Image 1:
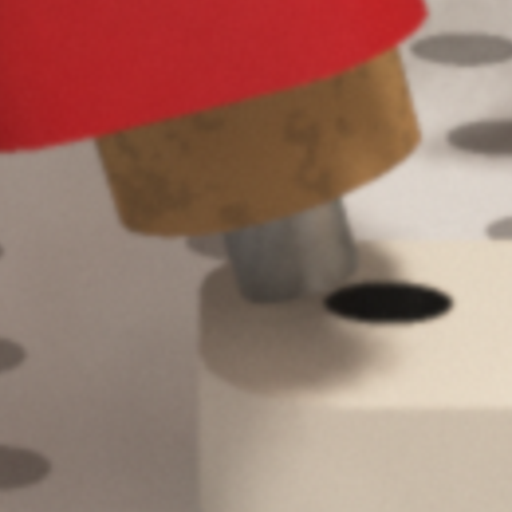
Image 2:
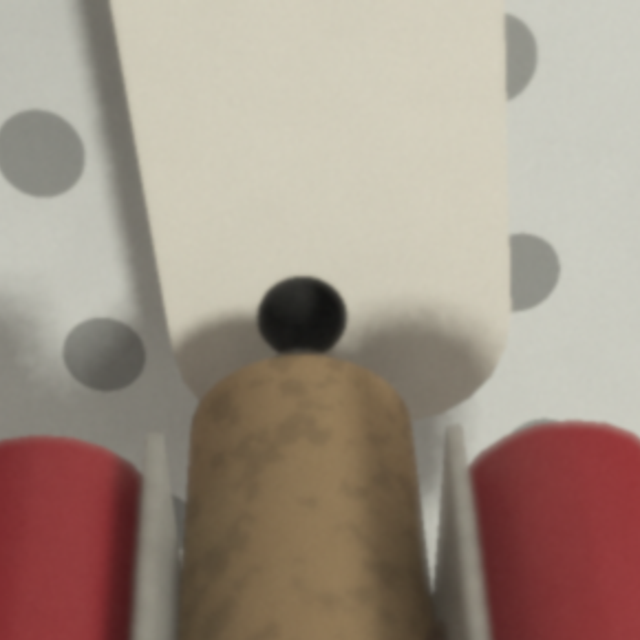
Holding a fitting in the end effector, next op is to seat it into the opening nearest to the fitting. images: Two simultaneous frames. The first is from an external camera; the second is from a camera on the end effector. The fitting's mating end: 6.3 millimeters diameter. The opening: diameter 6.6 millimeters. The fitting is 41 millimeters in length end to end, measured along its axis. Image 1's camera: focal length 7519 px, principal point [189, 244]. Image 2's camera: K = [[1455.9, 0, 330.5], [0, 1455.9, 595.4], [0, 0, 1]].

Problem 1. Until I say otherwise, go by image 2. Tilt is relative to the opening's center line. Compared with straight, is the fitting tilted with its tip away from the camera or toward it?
It's tilted with its tip toward the camera.
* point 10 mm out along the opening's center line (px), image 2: [306, 385]
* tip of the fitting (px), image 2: [299, 379]
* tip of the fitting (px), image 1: [300, 280]
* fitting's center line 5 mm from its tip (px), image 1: [273, 188]
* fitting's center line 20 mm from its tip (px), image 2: [306, 597]
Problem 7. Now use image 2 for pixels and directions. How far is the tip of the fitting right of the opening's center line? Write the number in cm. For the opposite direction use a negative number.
-0.05
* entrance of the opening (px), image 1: [388, 302]
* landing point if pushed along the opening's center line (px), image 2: [299, 372]
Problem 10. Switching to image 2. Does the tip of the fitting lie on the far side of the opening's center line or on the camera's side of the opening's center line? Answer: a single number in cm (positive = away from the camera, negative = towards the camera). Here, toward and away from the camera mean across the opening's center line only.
0.44
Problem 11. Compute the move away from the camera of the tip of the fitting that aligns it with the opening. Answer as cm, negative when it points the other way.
-0.44
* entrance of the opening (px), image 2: [302, 317]
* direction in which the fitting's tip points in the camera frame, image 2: [-0.03, -0.80, 0.60]
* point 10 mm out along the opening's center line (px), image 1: [390, 113]
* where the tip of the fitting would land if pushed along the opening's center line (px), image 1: [300, 298]
